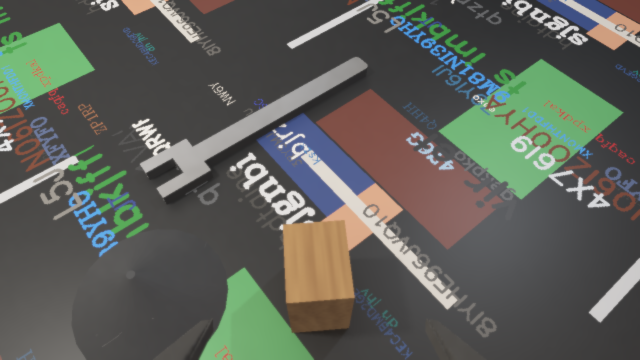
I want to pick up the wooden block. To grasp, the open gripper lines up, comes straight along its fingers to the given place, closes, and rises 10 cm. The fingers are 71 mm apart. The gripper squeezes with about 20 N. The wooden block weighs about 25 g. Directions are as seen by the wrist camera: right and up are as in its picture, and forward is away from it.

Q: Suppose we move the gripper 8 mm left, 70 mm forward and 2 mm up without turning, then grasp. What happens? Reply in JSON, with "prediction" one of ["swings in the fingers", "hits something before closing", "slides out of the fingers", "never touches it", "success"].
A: {"prediction": "success"}

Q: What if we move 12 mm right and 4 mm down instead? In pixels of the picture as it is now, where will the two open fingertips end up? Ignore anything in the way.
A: [248, 337] and [460, 336]

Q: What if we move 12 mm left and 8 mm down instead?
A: [176, 347] and [388, 347]

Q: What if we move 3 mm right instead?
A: [220, 325] and [433, 324]
